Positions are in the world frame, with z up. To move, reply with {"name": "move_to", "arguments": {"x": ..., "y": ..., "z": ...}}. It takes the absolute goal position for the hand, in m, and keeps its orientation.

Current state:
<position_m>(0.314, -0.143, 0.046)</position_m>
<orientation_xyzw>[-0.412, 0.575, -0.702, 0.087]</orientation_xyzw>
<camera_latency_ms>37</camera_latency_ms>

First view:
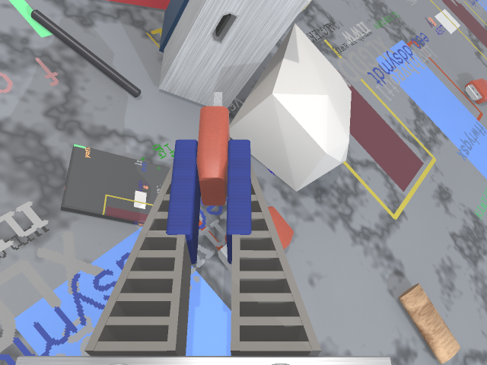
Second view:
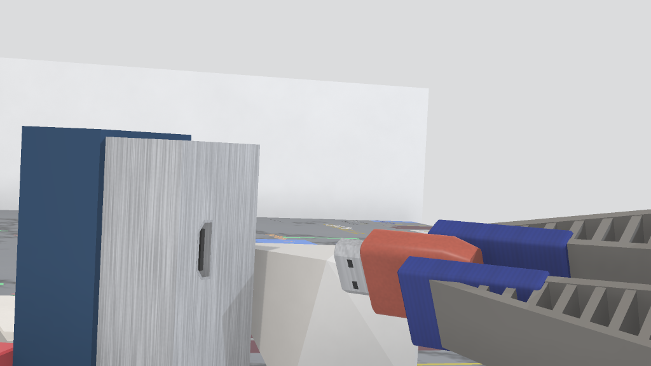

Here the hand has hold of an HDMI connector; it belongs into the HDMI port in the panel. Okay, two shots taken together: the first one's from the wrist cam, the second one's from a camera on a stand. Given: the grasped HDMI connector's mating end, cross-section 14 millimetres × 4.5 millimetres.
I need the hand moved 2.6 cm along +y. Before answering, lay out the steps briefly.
Now at (0.314, -0.143, 0.046)
Move by (0.000, 0.026, 0.000)
x: 0.314 + 0.000 = 0.314
y: -0.143 + 0.026 = -0.117
z: 0.046 + 0.000 = 0.046
Answer: {"name": "move_to", "arguments": {"x": 0.314, "y": -0.117, "z": 0.046}}
